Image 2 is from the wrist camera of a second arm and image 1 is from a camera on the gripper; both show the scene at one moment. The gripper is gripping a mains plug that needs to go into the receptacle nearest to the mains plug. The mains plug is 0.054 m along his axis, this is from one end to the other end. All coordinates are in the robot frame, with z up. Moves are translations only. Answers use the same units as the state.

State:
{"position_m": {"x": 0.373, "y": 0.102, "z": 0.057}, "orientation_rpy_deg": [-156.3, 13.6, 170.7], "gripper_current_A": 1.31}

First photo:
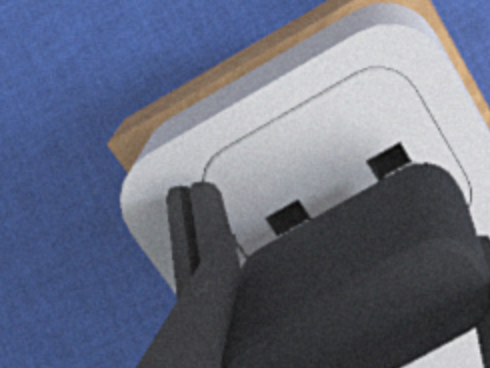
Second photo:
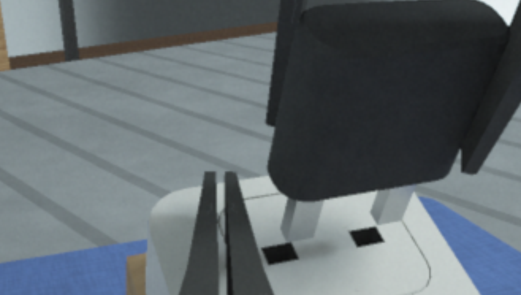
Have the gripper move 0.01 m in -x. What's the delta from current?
{"x": -0.010, "y": 0.000, "z": 0.000}
